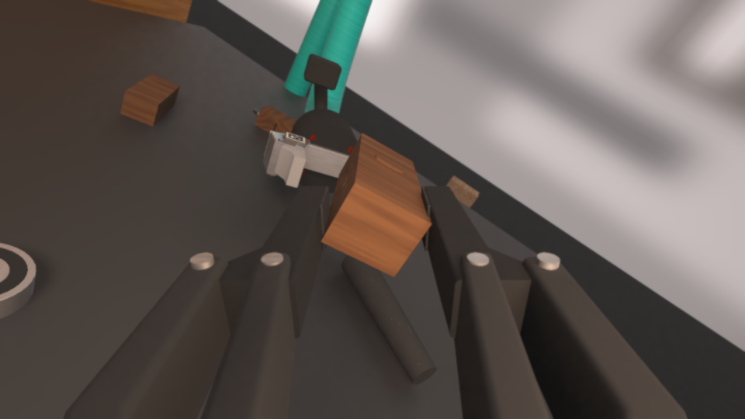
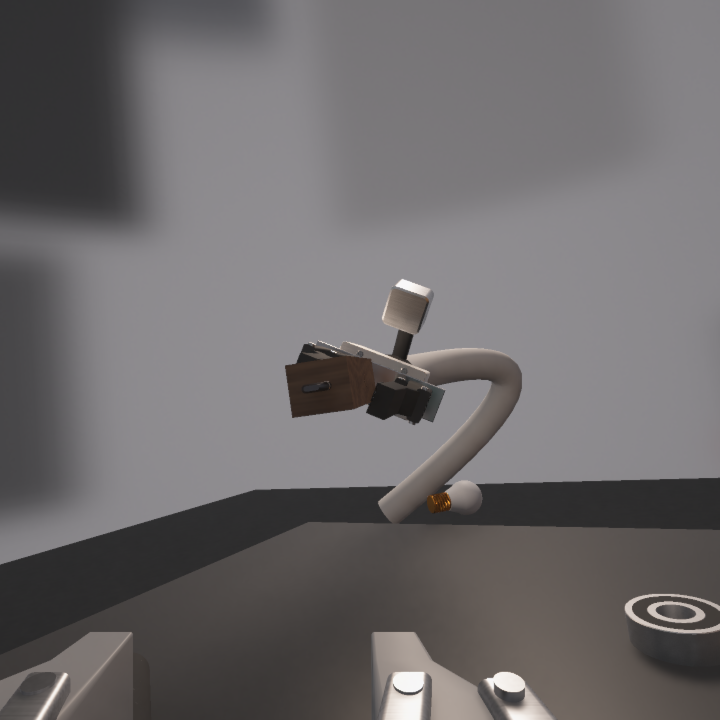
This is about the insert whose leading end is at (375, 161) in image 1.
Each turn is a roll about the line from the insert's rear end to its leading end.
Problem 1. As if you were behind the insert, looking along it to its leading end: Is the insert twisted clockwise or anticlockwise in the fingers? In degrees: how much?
30 deg clockwise
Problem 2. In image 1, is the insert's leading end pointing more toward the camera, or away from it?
Away
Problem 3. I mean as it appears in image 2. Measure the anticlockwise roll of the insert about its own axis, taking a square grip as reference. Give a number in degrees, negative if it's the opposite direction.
30
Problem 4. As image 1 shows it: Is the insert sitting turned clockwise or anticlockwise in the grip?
Clockwise
